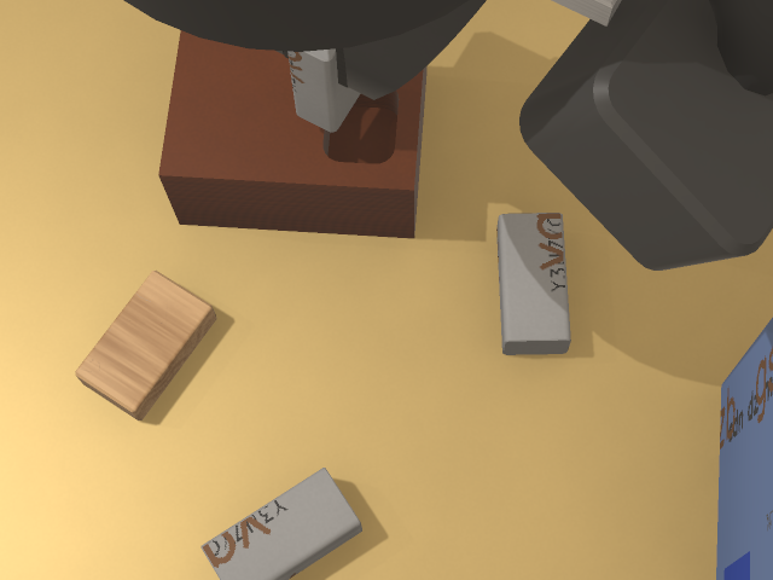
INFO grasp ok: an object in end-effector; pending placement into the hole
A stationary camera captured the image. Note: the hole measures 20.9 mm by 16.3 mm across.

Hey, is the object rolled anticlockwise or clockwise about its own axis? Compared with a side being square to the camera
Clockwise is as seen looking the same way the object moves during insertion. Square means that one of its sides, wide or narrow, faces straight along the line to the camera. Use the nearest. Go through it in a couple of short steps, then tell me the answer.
Across its tip, its midline runs from (310, 87) to (351, 108)
Square to the camera, that would run from (307, 99) to (354, 96)
So it's rolled about 34° clockwise
=> clockwise
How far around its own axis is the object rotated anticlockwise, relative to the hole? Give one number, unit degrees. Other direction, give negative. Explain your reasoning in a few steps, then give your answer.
Across its tip, its midline runs from (310, 87) to (351, 108)
Matched to the hole, that would run from (307, 96) to (354, 99)
So it's rolled about 25° clockwise
=> -25
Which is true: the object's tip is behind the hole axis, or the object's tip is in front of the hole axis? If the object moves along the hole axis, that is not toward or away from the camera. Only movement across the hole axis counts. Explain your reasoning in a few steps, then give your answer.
Tip at (331, 97), hole at (361, 121)
Gap along the axis ≈ 7.4 mm
Pushed straight in, it lands at (333, 114)
Its miss has a component of 10.5 px away from the viewer
Scale that way ≈ 3.89 px/mm
Offset = 10.5 / 3.89 = 2.7 mm
=> behind
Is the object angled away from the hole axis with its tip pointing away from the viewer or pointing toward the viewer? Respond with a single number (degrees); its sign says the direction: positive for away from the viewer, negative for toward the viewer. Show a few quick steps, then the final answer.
Tip at (331, 97)
20 mm back along its center line: (327, 52)
If it were straight, that would be at (325, 50)
The difference has a component of 2.3 px toward the viewer
At about 4.17 px/mm, that's 2.3 / 4.17 = 0.6 mm
Its rear end leans asin(0.6 / 20) = 2° that way, so its tip points away from the viewer
=> 2
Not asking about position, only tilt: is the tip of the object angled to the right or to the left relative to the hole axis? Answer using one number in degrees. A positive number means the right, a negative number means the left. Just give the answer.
-1
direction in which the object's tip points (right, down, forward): [0.00, 0.33, 0.94]
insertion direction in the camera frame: [0.02, 0.36, 0.93]
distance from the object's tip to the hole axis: 6.7 mm
